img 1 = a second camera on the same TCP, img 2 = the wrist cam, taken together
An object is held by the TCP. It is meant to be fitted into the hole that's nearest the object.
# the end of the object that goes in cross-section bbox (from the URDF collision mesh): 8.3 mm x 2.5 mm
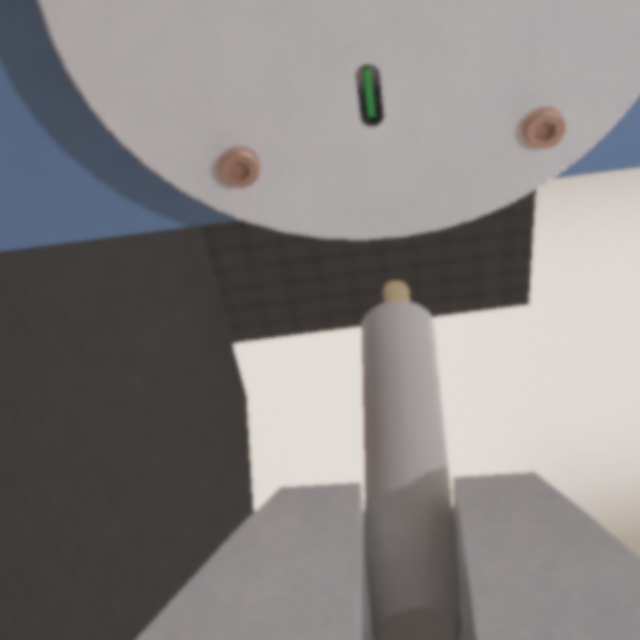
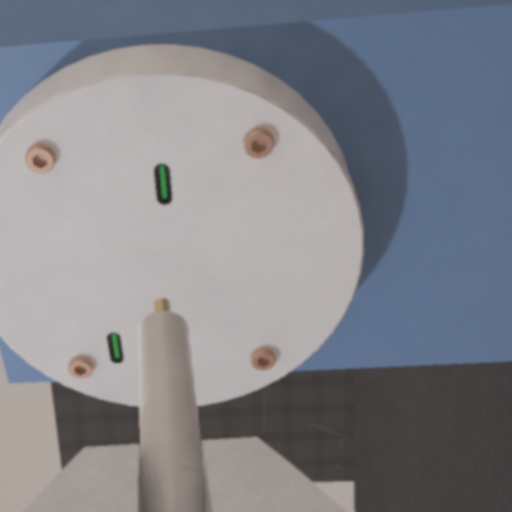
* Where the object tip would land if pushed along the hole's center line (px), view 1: [361, 111]

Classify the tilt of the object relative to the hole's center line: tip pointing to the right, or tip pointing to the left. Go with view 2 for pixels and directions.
Left

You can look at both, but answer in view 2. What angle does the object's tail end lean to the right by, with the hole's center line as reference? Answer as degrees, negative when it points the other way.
3.6
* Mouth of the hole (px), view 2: [163, 184]
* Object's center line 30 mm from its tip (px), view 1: [411, 545]

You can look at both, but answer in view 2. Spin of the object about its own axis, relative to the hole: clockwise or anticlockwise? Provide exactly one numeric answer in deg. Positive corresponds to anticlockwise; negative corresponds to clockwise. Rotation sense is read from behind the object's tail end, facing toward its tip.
-2.1
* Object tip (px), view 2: [162, 320]

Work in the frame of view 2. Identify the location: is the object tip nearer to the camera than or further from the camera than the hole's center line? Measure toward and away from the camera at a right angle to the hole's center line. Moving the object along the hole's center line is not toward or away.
Nearer

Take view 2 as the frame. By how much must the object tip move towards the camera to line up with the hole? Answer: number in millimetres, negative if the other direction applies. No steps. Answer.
-2.2
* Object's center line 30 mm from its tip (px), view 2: [172, 476]
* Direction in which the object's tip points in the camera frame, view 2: [-0.02, -0.58, 0.81]
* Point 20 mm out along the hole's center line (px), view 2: [160, 242]
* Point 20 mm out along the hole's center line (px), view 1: [384, 173]
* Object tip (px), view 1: [396, 313]
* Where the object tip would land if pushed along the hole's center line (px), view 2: [169, 174]

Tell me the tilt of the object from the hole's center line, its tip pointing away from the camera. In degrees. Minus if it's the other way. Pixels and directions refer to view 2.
1.5
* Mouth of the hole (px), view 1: [370, 95]
